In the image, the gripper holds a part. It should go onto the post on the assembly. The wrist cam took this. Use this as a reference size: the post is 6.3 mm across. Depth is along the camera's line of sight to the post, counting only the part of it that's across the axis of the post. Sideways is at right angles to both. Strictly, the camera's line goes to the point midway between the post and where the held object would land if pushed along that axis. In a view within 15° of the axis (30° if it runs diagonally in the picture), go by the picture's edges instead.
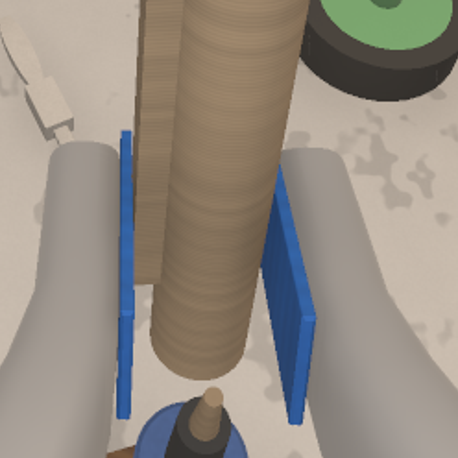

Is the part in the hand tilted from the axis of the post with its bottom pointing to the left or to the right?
right
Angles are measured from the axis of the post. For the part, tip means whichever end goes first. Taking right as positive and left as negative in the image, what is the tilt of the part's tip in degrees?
4°
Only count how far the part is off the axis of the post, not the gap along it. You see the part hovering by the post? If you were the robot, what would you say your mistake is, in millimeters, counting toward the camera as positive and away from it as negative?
-2.5 mm
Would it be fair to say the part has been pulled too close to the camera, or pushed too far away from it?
pushed
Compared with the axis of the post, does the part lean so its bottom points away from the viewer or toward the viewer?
toward
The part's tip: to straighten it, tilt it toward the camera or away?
Away, by 10°.
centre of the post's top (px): (213, 396)
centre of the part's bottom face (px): (197, 336)
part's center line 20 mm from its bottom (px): (214, 203)
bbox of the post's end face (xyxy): [203, 386, 223, 406]
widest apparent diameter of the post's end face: 21 px
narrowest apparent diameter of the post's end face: 19 px
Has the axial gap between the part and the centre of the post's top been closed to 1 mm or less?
no
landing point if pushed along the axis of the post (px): (191, 360)
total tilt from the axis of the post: 11 degrees
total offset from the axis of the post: 3.9 mm
